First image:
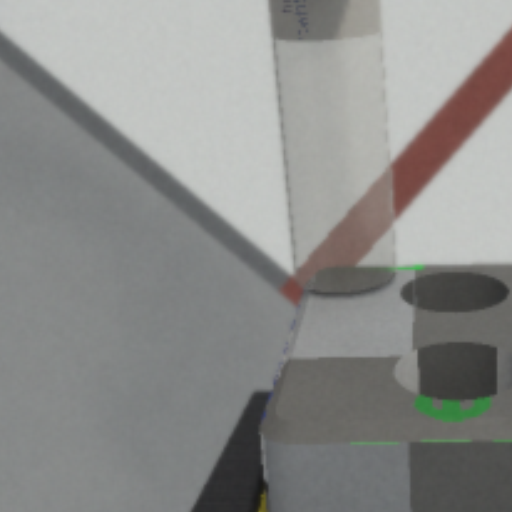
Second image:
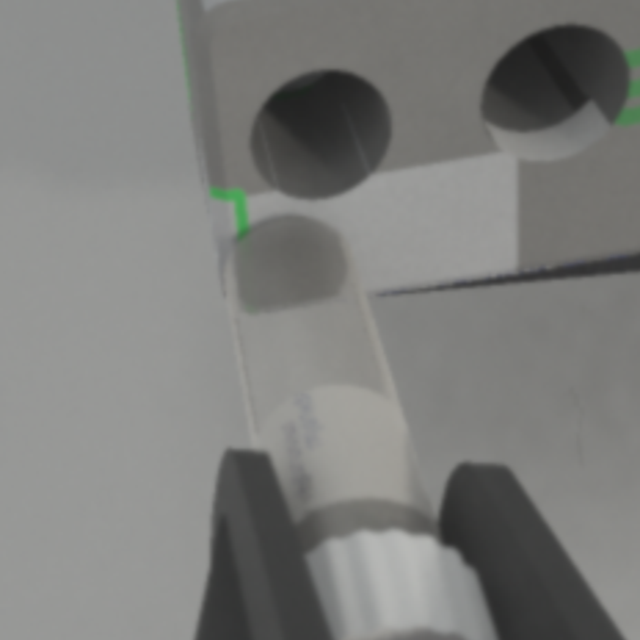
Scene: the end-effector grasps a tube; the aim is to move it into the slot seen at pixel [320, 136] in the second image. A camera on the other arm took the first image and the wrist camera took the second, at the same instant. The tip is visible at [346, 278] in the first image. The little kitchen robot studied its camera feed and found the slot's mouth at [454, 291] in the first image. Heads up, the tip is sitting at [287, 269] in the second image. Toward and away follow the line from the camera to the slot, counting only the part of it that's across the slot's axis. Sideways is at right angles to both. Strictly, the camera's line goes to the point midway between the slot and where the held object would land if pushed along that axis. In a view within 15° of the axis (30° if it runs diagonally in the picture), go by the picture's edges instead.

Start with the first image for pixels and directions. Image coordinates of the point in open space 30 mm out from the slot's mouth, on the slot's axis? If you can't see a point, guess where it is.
[452, 108]

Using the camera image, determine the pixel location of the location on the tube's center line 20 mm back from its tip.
[337, 162]

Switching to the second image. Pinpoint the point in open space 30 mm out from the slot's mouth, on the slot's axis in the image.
[357, 246]

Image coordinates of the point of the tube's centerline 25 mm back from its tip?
[312, 372]

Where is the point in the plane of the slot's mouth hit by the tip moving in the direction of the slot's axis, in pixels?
[287, 268]

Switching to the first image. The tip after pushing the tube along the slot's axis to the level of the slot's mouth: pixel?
[346, 280]

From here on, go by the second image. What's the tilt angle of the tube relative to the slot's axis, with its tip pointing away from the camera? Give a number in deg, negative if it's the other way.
-1

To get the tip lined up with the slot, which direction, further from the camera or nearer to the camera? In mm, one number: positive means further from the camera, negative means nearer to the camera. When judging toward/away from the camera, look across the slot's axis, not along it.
-17

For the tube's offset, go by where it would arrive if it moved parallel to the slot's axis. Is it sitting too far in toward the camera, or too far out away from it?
Too far out away from it
